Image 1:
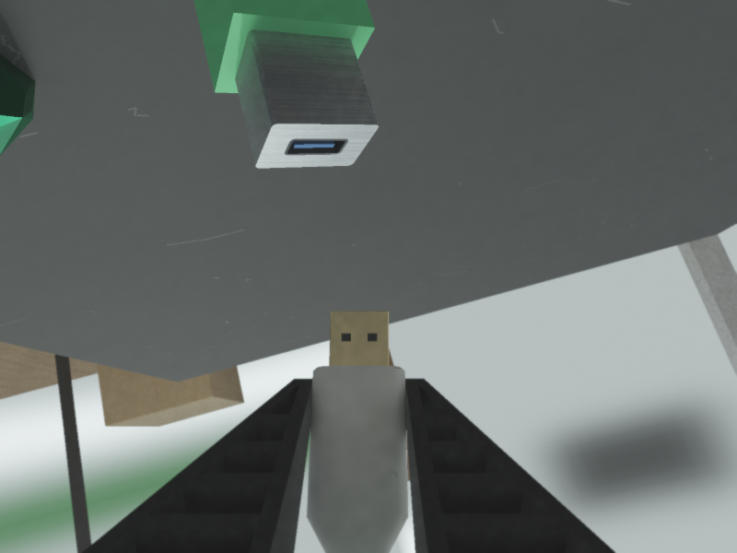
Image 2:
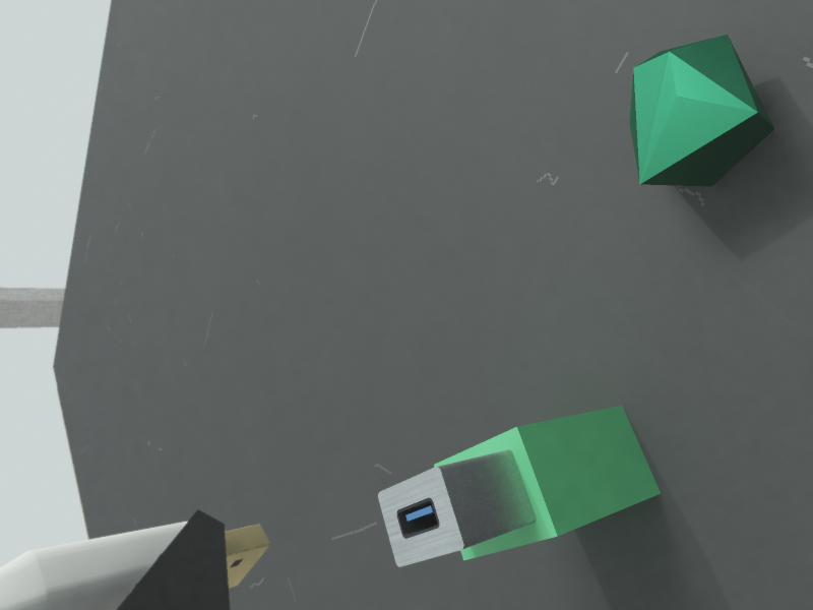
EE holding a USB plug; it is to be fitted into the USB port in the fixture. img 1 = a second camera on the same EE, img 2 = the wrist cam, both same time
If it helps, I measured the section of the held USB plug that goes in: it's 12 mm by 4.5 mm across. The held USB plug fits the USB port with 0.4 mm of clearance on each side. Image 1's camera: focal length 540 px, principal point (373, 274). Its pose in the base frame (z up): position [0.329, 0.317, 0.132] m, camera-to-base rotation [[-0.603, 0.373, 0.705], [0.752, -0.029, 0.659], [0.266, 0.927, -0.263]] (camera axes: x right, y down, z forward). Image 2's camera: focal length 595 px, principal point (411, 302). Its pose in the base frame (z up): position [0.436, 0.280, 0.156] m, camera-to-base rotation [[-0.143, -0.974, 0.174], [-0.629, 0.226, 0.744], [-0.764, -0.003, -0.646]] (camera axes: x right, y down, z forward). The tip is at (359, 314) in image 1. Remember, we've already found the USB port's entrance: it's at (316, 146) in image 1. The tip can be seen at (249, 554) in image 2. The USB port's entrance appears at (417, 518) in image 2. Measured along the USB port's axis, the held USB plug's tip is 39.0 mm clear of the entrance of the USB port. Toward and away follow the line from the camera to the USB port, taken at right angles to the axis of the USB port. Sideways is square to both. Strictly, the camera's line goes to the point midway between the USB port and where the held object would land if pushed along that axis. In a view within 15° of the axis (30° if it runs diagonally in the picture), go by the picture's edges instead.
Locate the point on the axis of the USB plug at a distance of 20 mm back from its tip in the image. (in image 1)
(358, 411)
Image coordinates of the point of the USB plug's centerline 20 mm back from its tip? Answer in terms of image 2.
(147, 581)
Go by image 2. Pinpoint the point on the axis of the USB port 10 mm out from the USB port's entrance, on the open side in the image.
(381, 529)
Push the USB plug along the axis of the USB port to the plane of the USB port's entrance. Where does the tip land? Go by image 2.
(412, 507)
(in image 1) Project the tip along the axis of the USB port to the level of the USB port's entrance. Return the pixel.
(315, 152)
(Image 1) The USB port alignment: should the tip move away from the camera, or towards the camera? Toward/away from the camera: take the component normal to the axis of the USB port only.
Towards
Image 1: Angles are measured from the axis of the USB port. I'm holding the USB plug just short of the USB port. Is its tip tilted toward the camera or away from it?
Away from the camera.
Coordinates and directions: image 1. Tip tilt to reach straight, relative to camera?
7.7° toward the camera.
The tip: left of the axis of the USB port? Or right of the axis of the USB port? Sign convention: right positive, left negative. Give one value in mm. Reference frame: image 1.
-1
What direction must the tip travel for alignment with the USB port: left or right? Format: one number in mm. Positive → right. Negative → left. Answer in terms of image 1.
+1
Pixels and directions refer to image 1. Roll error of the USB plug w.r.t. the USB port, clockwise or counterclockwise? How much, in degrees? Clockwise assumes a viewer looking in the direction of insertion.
23.6° counterclockwise
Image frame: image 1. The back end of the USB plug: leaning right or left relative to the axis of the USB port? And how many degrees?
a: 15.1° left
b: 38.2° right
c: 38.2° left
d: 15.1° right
a
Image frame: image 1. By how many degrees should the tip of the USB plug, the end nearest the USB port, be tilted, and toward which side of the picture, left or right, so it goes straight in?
15.1° to the left
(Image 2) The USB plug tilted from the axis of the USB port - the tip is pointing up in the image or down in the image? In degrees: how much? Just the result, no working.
0.7° down
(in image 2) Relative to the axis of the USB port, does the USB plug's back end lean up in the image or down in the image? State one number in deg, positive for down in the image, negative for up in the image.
-0.7
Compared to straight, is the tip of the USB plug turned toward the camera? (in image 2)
No
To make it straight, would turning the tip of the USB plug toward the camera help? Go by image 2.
Yes
